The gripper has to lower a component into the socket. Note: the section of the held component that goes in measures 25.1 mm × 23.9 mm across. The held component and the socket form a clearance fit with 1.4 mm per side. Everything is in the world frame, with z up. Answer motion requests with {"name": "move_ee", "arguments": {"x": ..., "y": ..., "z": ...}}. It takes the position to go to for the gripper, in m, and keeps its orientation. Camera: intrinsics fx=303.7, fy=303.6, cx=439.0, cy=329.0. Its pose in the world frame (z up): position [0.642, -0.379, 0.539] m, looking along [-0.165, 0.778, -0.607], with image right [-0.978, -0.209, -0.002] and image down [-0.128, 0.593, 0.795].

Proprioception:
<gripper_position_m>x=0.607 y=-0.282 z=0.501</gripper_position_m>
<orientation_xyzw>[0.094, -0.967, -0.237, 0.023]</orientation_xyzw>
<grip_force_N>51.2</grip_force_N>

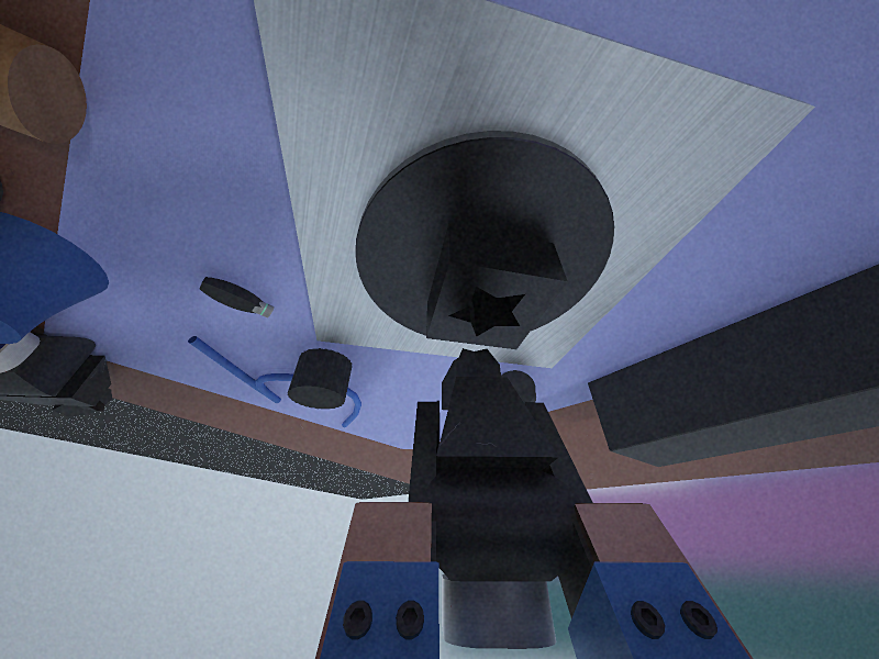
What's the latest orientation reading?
[0.094, -0.967, -0.237, 0.023]

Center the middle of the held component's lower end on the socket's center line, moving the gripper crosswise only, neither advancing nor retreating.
{"name": "move_ee", "arguments": {"x": 0.604, "y": -0.296, "z": 0.501}}
